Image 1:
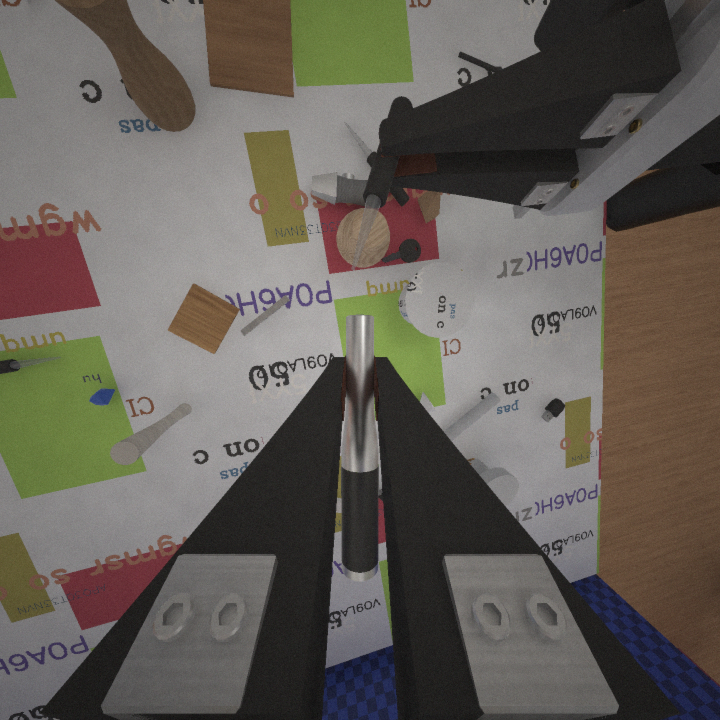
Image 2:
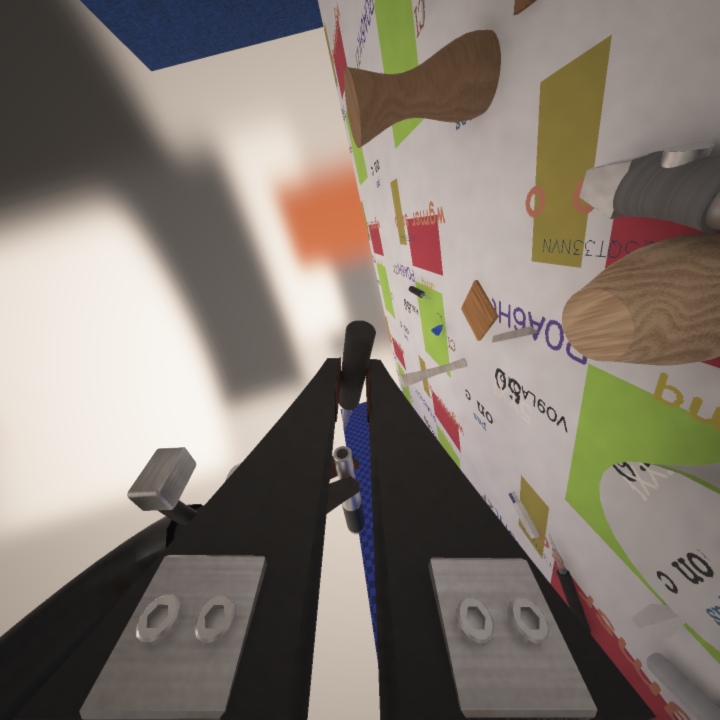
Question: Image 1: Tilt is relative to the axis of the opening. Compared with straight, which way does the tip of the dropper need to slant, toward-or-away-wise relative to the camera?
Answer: Away from the camera

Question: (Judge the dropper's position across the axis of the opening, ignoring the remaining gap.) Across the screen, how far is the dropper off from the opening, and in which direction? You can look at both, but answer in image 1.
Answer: 3.3 mm to the left

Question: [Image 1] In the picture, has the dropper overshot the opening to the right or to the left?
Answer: It has overshot to the left.

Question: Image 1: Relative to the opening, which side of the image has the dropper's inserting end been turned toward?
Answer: Left

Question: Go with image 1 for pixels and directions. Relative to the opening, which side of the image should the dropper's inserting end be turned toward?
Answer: Right

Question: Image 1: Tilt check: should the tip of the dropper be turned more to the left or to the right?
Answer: right

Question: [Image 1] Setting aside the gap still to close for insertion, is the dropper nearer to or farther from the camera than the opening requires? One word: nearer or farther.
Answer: farther
